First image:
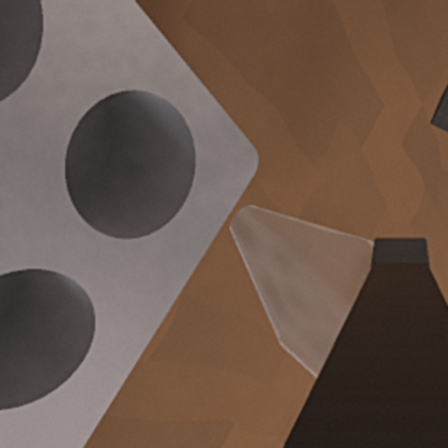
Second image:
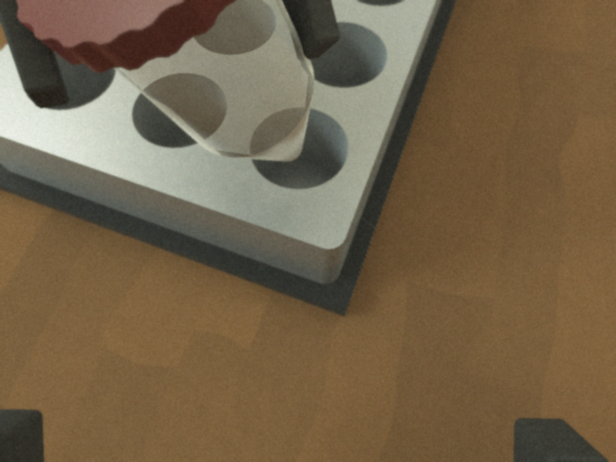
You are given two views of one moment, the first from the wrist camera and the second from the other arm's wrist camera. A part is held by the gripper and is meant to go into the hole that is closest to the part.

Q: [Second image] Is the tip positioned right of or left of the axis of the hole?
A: Left
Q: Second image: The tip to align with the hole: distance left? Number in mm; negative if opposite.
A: -2.8
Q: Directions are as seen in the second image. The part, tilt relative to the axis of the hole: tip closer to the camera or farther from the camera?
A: Farther
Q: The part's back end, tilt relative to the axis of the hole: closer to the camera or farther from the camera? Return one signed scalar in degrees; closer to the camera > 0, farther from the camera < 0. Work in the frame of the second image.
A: 7
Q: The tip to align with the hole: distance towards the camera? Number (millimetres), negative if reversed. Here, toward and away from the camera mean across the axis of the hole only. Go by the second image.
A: -13.0
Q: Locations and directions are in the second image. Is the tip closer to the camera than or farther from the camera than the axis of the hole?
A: Closer
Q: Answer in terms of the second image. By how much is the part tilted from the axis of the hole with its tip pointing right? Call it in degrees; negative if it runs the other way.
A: 17
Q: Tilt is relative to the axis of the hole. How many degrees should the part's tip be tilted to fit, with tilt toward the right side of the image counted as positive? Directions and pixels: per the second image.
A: -17°
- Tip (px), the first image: (242, 218)
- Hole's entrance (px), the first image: (137, 168)
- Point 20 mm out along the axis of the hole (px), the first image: (208, 201)
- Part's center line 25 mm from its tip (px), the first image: (328, 294)
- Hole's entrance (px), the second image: (299, 146)
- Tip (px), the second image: (288, 148)
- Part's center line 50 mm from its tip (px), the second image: (180, 4)
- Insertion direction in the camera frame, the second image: [0.00, 0.43, 0.91]
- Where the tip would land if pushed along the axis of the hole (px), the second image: (291, 184)
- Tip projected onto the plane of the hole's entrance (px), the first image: (184, 192)
